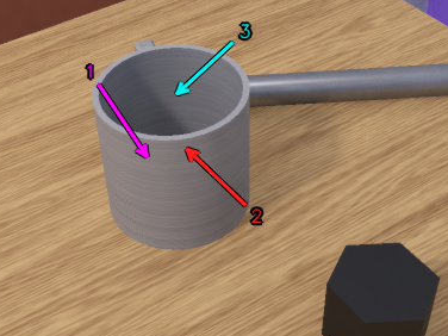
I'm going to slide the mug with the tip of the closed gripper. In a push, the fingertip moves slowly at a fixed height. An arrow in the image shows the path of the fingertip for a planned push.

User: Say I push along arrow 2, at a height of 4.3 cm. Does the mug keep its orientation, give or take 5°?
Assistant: Yes
